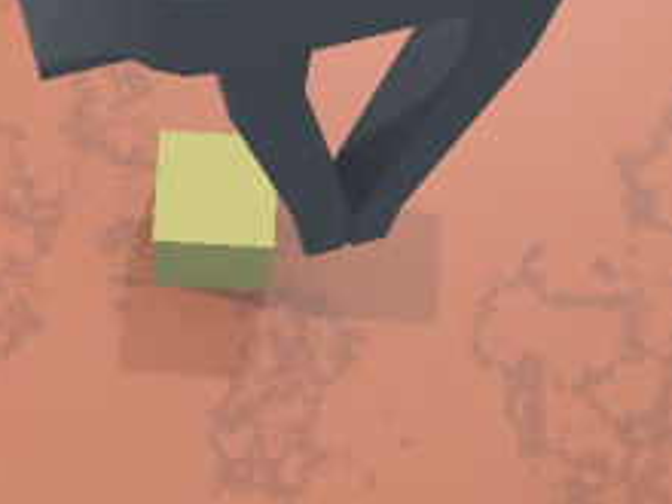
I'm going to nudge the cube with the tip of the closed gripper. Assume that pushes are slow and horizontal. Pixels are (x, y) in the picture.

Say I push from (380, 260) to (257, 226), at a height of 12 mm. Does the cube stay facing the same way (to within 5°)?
Yes
